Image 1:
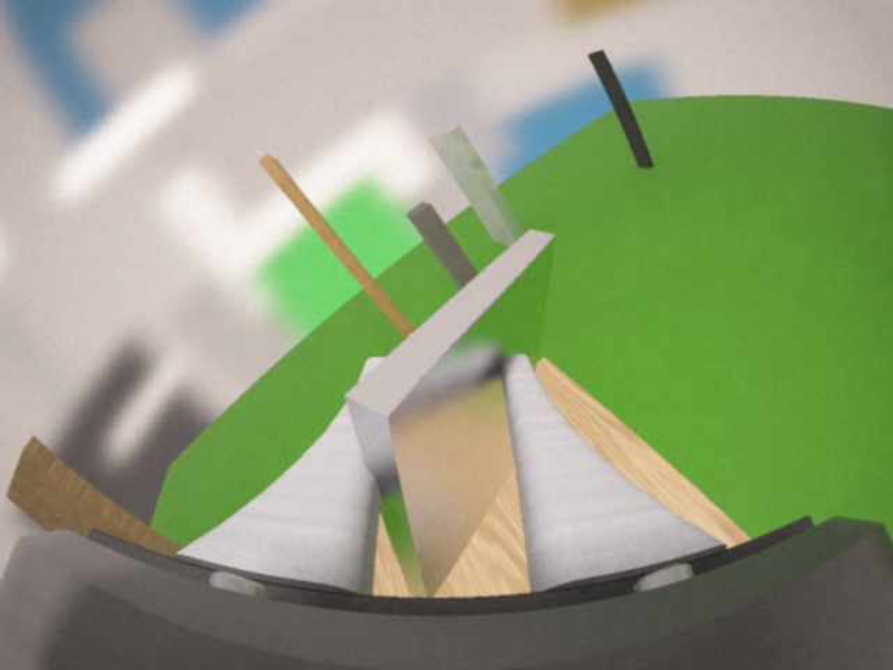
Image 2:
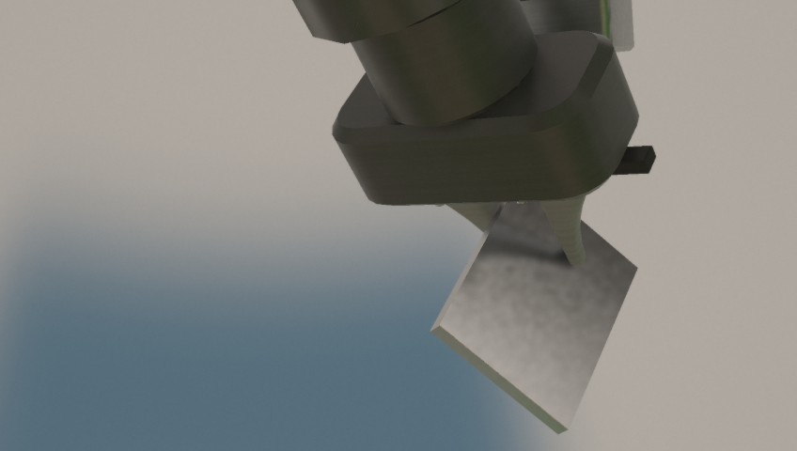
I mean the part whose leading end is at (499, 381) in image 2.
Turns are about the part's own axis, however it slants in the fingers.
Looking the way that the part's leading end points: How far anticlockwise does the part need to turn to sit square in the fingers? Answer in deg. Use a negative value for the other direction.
31
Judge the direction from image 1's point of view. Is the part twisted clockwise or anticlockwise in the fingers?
clockwise
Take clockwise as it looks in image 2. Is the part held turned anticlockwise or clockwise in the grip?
anticlockwise
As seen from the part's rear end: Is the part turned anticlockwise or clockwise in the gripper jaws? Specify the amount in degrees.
clockwise, 31°
